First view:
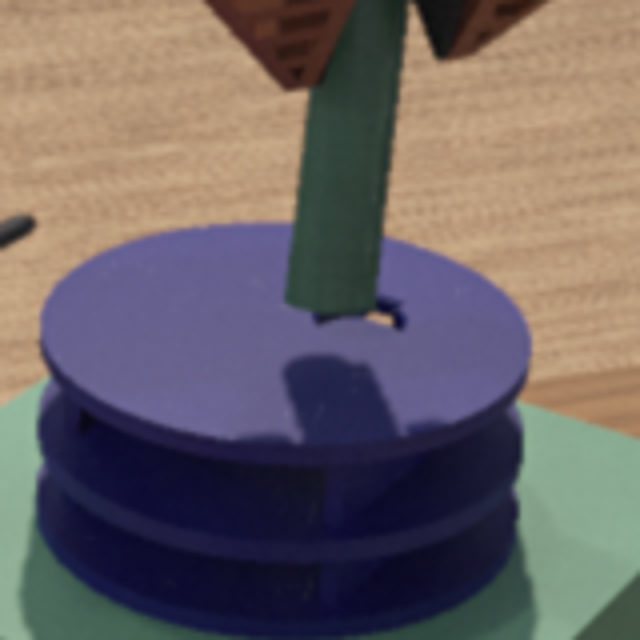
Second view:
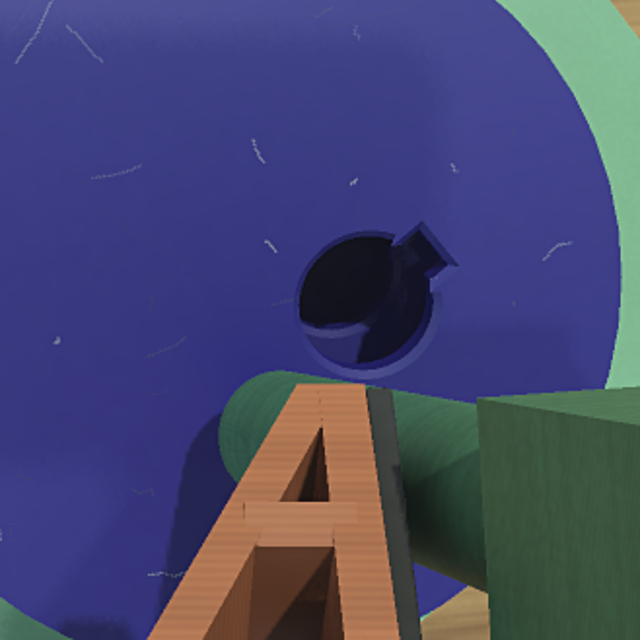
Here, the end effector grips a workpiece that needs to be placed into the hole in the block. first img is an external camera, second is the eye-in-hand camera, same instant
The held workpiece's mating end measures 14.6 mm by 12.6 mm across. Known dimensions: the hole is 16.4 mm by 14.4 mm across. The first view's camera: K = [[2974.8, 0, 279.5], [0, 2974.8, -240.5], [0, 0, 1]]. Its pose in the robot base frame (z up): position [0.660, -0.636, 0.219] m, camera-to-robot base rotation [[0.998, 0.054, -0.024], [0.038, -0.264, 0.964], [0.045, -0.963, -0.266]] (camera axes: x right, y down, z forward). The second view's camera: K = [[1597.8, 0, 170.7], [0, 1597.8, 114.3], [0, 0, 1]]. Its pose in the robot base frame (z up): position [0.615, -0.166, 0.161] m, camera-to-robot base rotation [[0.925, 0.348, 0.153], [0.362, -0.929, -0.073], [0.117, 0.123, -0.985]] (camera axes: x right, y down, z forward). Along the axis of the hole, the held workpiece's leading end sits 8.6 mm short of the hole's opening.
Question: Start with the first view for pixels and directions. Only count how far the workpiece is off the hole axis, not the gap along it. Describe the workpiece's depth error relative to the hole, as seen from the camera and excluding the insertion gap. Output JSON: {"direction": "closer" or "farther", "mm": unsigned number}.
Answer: {"direction": "closer", "mm": 14}
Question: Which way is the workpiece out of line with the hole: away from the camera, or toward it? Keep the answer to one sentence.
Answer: It is out of line toward the camera.
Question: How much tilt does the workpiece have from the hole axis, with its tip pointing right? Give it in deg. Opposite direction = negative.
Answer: -3
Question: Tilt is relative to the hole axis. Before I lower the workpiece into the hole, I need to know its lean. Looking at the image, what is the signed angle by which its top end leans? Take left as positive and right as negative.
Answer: -3°
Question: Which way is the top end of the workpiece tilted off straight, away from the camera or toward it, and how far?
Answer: Away from the camera, 15 degrees
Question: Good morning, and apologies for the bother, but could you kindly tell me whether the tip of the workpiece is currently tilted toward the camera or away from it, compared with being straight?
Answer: Toward
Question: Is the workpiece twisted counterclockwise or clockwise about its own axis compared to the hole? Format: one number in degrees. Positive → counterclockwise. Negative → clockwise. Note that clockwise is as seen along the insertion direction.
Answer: -39
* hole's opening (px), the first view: (360, 318)
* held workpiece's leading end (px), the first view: (322, 305)
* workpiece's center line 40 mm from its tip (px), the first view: (352, 55)
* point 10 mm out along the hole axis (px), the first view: (363, 262)
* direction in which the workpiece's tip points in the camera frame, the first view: [-0.12, 0.99, 0.01]
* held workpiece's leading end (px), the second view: (279, 435)
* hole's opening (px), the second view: (368, 305)
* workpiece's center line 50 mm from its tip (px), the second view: (518, 505)
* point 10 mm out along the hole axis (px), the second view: (392, 329)
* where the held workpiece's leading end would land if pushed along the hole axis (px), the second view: (264, 408)
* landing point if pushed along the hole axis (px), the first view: (320, 355)
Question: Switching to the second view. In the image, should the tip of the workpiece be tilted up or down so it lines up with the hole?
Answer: up
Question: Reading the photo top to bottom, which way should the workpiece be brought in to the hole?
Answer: Toward the top
